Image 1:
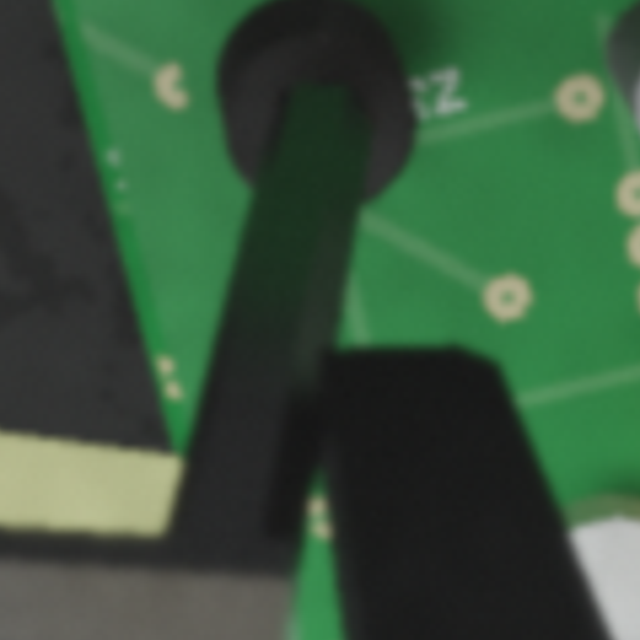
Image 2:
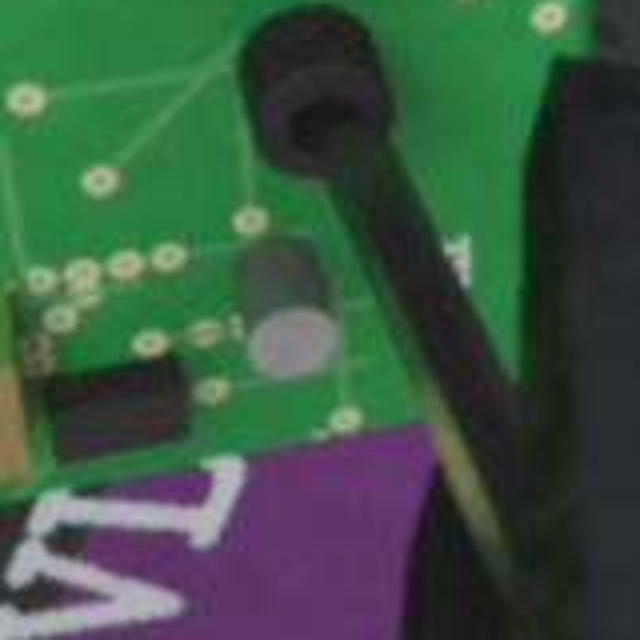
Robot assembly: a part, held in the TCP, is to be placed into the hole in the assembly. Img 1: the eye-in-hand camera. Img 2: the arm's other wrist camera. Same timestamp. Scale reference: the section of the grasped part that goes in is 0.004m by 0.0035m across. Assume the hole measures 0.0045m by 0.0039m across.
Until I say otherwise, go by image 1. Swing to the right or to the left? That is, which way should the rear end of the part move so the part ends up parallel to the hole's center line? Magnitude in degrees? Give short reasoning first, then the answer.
Tip at (321, 125)
30 mm back along its center line: (239, 510)
If it were straight, that would be at (427, 510)
The difference has a component of 181.5 px to the left
At about 35.6 px/mm, that's 181.5 / 35.6 = 5.1 mm
Its rear end leans asin(5.1 / 30) = 10° that way, so its tip points to the right
Answer: right, 10 degrees
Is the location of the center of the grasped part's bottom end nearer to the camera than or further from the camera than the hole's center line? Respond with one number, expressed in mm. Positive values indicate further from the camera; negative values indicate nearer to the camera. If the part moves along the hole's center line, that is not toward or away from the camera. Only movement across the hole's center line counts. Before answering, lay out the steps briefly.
Image 1: tip at (321, 125), hole at (321, 129)
Image 2: tip at (353, 150), hole at (326, 127)
Let g be the gap along the axis, d the offset away from image 1's camera, and s the offset to the right in image 1
s ≈ 0.0 mm
In image 1 it looks -0.1 mm out along the axis: 0.37 g + 0.93 d = -0.1
In image 2 it looks 1.5 mm out along the axis: 0.64 g - 0.12 d + 0.76 s = 1.5
Solving: g = 2.2 mm, d = -1.0 mm
Answer: -1.0
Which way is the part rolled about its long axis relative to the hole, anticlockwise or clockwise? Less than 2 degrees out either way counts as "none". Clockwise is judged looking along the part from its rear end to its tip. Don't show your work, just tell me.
clockwise
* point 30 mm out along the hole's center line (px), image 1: (424, 503)
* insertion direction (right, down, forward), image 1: [-0.04, -0.25, 0.97]
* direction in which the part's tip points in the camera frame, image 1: [0.14, -0.25, 0.96]
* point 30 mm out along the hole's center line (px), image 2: (462, 581)
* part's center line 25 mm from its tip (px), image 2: (487, 440)
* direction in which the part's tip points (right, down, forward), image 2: [-0.32, -0.36, 0.87]
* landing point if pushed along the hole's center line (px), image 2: (345, 124)
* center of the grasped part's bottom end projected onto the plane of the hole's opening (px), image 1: (316, 105)
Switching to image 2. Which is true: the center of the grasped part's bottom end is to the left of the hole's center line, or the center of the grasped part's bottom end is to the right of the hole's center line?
right
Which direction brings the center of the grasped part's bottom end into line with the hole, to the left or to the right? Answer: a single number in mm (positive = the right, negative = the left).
-1.0
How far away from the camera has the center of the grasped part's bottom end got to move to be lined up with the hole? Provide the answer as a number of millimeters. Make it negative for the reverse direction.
-0.2
